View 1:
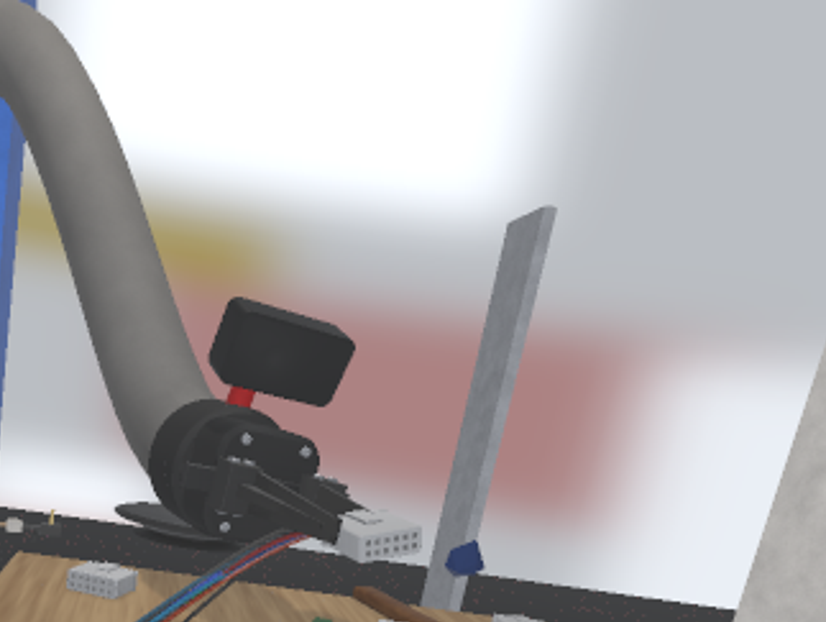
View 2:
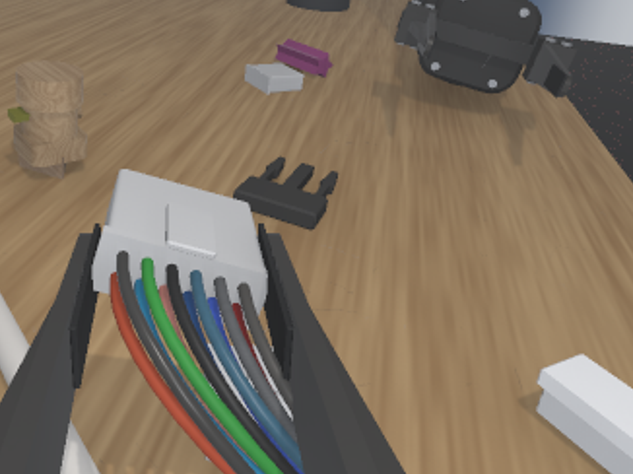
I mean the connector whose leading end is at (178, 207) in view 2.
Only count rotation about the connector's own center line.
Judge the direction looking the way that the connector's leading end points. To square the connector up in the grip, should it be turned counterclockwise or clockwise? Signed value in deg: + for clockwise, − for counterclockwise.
-17
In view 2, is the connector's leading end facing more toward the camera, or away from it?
Away
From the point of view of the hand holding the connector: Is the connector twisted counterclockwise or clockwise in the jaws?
Clockwise
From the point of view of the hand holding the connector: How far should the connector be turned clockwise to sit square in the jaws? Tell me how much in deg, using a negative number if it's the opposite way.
-17
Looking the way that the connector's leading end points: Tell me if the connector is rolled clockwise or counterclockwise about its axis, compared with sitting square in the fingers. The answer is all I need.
Clockwise
